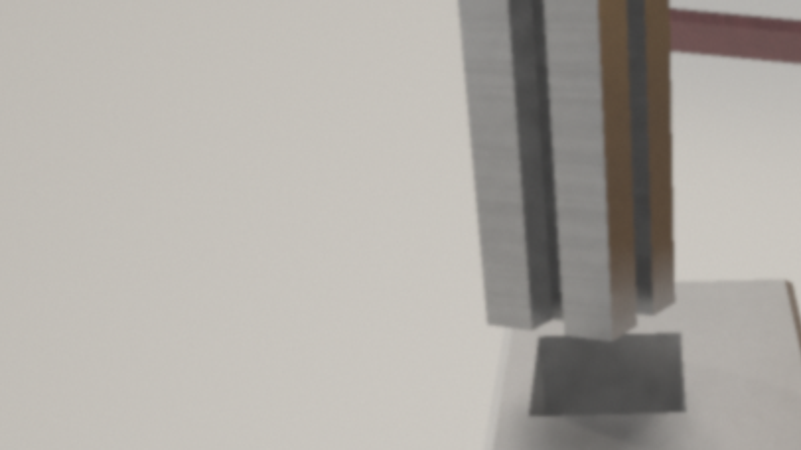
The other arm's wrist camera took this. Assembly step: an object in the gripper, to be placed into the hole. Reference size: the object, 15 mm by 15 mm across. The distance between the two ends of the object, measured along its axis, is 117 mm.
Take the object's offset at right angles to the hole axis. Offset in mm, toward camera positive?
-2 mm
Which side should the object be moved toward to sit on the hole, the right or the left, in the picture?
right
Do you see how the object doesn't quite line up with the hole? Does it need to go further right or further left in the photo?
It needs to go further right.
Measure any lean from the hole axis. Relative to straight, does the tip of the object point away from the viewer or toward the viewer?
toward
